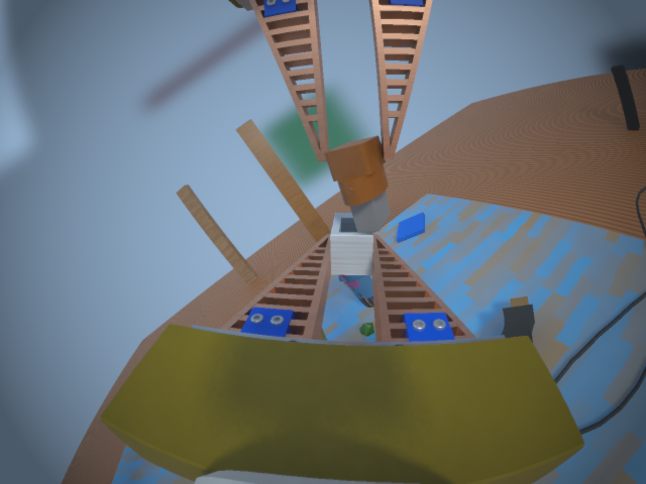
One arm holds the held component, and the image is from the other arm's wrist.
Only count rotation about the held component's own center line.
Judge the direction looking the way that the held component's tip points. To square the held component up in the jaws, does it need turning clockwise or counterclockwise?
counterclockwise
